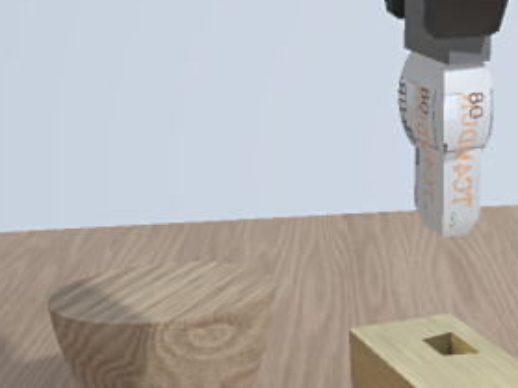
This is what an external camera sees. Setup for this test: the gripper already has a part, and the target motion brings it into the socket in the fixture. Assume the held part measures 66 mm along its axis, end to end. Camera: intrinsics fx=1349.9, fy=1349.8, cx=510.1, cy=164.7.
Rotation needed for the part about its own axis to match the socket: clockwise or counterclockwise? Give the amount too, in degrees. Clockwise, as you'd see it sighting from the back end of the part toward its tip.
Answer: Clockwise, 9°
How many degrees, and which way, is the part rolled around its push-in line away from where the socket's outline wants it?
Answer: 9° counterclockwise.
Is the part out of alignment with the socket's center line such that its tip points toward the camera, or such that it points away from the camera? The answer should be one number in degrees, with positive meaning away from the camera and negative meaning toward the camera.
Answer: 6
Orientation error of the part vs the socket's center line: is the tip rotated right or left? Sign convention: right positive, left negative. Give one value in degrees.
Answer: -3
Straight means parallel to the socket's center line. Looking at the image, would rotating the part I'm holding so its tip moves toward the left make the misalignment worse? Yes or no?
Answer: Yes
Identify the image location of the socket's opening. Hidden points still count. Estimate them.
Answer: [448, 344]
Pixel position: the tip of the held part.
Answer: [443, 229]
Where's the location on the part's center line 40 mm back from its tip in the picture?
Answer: [446, 78]
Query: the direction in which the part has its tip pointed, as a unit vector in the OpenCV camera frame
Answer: [-0.03, 0.96, 0.29]
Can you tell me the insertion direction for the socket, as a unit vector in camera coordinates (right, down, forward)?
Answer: [0.02, 0.98, 0.19]
